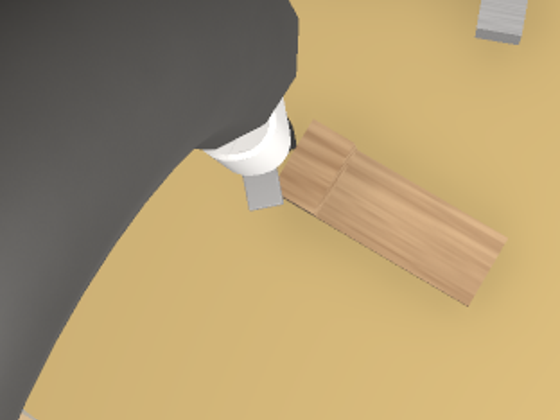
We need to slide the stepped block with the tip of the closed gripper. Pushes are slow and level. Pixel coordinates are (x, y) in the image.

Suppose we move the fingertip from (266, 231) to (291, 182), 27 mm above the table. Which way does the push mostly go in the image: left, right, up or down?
up

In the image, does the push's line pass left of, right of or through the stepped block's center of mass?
Left of it

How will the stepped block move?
It slides, and turns clockwise by about 15° (seen from above).
